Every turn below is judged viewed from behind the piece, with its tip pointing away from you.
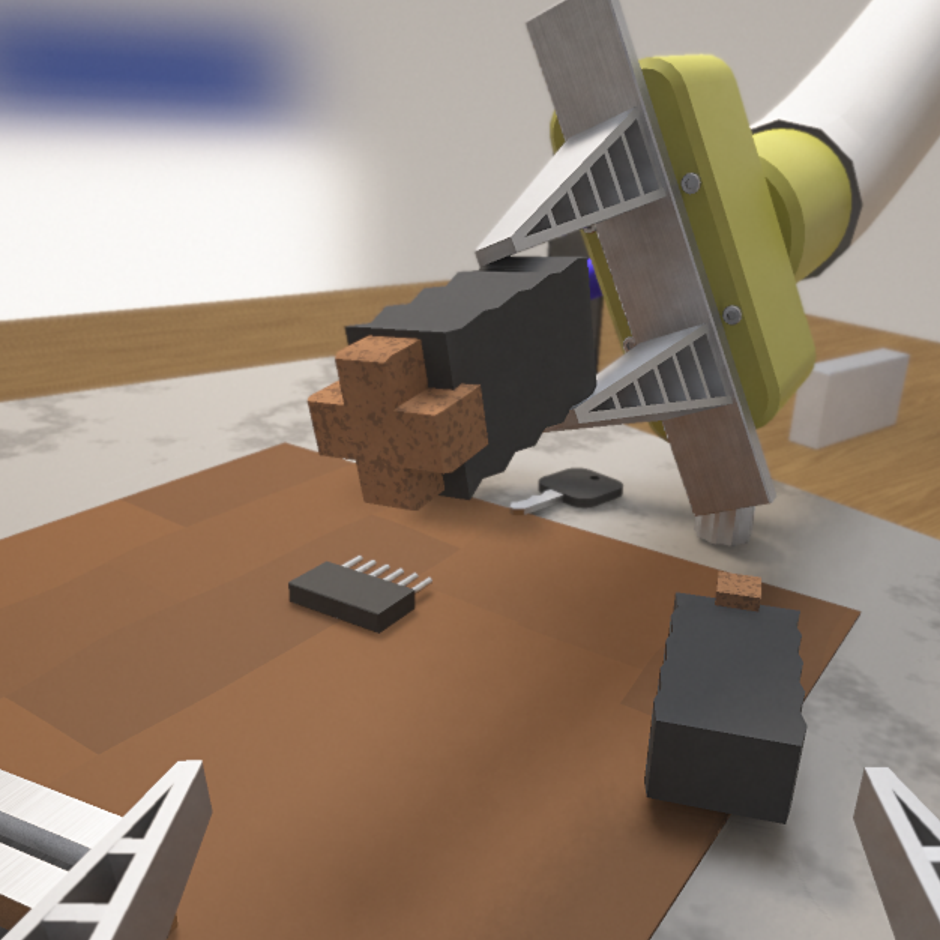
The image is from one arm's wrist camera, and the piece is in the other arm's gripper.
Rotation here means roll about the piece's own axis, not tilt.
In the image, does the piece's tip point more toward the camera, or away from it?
Toward
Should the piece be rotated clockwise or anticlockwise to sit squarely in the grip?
Clockwise
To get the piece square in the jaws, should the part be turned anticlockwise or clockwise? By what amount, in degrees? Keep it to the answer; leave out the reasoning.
Clockwise, 19 degrees
